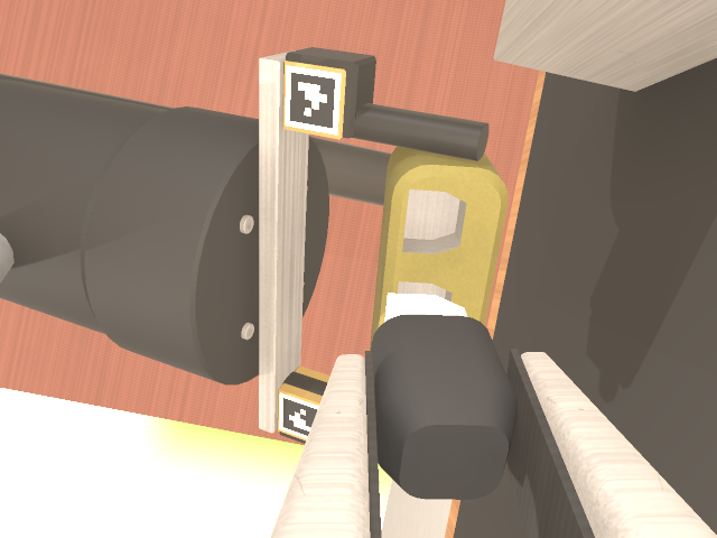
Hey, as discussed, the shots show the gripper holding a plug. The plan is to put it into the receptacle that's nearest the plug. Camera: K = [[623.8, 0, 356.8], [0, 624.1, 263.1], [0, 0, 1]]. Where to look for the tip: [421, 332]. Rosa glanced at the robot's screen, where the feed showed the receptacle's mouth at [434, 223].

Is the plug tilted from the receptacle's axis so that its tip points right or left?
left

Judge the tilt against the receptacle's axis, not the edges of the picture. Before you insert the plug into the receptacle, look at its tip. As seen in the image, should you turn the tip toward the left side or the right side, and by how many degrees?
The right side, 2 degrees

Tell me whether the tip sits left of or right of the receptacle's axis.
left

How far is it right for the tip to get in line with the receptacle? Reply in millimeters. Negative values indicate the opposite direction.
7.5

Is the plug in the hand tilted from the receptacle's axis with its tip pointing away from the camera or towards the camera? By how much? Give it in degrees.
towards, 1°
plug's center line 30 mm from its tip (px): [452, 458]
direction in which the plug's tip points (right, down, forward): [-0.04, -0.46, 0.89]
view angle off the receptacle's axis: 24°
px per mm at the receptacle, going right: 4.2
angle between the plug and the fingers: 2°
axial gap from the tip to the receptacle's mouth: 45.0 mm
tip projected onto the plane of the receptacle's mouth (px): [403, 229]
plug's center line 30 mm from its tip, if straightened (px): [443, 457]
